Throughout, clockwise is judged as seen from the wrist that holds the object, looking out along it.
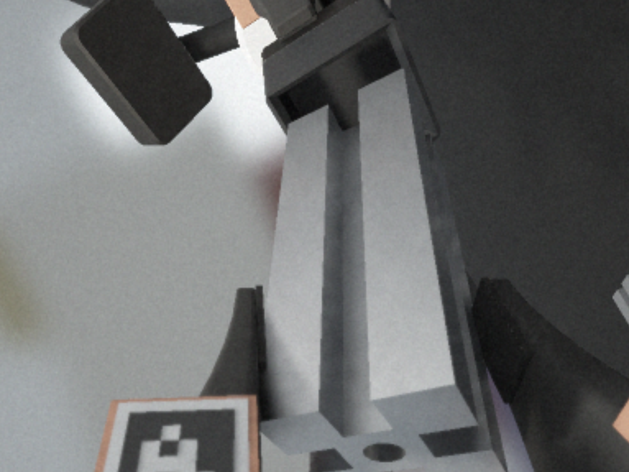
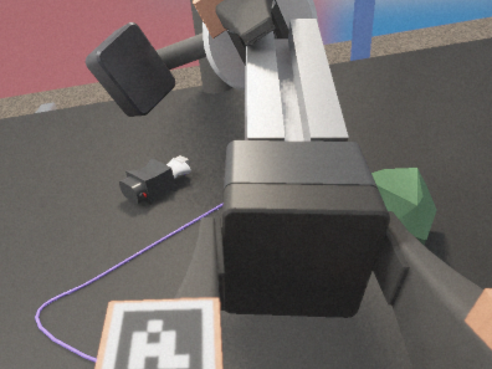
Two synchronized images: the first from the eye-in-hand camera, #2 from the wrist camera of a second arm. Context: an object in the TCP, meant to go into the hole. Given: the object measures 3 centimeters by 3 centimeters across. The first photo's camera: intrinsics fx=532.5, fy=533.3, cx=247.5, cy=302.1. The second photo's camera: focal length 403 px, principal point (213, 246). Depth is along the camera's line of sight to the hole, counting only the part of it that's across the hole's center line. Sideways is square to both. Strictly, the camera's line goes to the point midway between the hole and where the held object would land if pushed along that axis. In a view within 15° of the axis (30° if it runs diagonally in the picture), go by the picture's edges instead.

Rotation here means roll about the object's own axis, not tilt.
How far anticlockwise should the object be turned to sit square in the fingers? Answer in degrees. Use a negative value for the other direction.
-30
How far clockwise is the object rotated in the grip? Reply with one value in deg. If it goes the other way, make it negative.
-30
